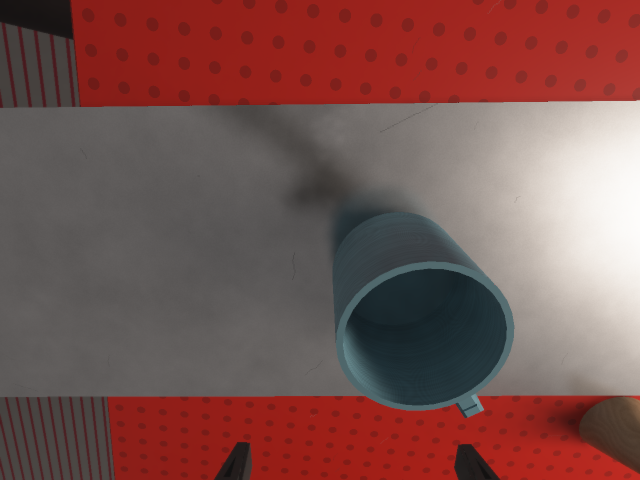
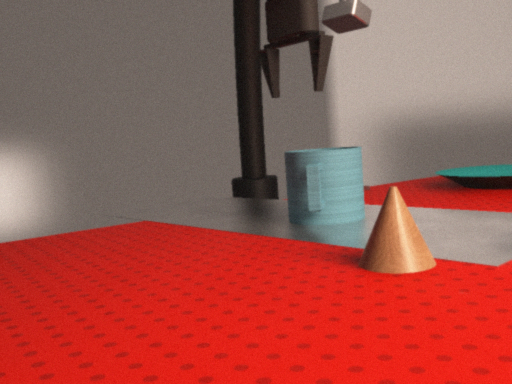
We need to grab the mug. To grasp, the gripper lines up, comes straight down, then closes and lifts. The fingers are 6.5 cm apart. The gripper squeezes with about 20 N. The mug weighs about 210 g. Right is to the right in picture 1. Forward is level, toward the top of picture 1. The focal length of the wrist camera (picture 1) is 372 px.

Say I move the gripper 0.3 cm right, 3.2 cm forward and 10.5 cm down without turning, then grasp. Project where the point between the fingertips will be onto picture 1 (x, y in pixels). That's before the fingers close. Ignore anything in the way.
(346, 243)

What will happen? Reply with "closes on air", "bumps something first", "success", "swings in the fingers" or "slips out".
bumps something first

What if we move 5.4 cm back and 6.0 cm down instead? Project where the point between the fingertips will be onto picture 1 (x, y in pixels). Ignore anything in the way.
(341, 429)

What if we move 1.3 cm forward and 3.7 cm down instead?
(347, 348)
